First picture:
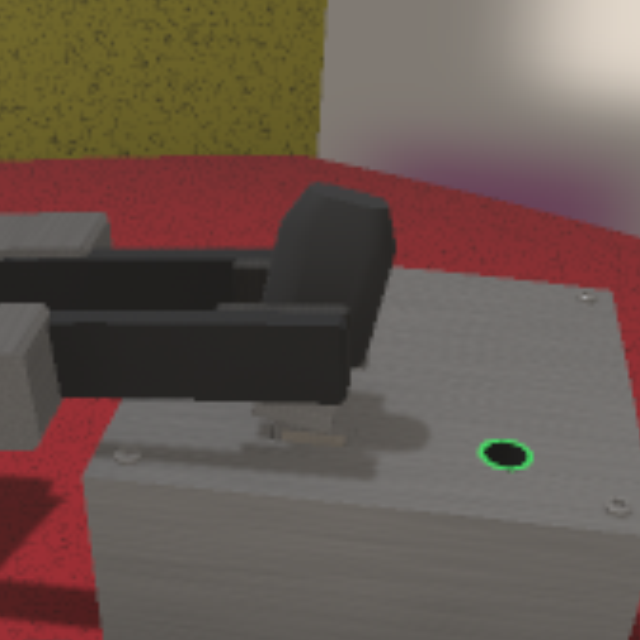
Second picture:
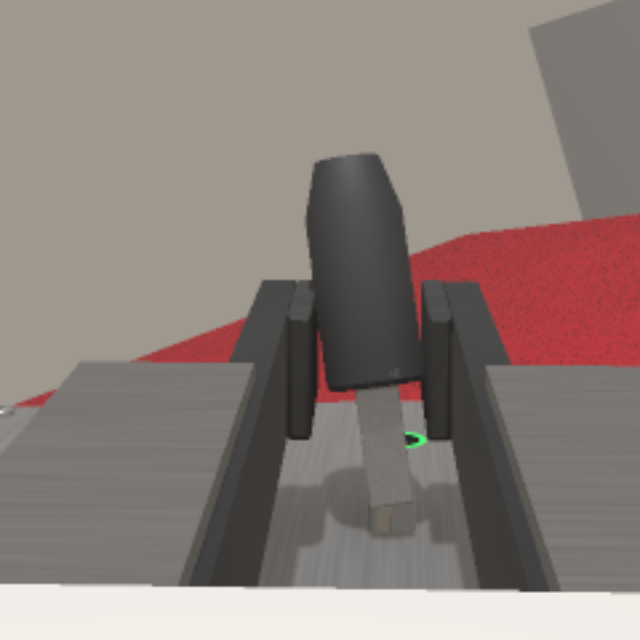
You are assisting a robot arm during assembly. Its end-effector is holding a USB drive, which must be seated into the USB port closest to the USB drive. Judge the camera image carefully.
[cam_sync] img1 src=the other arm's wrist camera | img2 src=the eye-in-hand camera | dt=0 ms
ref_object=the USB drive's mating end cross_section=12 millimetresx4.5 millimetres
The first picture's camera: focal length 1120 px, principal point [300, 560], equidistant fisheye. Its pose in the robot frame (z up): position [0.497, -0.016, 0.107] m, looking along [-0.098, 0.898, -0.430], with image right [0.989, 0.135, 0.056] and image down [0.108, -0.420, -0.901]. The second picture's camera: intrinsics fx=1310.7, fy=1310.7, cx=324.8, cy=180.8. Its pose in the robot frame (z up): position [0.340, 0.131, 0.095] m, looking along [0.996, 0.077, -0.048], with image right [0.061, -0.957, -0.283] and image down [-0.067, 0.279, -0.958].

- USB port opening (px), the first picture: [312, 434]
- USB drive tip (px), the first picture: [291, 419]
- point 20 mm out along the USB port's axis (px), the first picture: [316, 318]
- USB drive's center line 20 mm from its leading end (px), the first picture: [321, 300]
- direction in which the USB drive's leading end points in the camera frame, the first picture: [-0.22, 0.80, 0.56]
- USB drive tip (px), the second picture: [392, 499]
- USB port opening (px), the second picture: [391, 512]
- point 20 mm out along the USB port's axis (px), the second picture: [387, 329]
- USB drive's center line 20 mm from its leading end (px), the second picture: [367, 310]
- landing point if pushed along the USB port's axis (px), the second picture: [392, 522]
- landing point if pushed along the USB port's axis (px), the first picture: [291, 432]

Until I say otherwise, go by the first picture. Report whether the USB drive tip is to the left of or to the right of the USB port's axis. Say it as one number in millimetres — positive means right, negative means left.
-3

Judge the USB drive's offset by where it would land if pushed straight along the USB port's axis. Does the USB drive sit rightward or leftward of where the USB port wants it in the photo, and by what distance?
Leftward, 3 mm

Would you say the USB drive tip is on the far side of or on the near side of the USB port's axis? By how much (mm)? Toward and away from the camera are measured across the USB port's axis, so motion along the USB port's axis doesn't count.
0 mm

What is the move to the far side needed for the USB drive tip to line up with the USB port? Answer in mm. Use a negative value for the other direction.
0

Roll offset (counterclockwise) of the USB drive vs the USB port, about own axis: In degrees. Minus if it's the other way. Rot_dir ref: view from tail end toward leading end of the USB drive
1

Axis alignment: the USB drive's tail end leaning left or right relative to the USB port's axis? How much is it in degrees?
12 degrees right

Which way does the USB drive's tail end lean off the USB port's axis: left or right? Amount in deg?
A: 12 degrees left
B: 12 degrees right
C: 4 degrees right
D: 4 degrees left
B

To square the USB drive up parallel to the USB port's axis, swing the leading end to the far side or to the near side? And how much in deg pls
5 degrees to the far side

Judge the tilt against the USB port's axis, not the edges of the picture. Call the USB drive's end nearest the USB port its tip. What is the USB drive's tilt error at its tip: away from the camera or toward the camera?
The tip is off by 5° toward the camera.
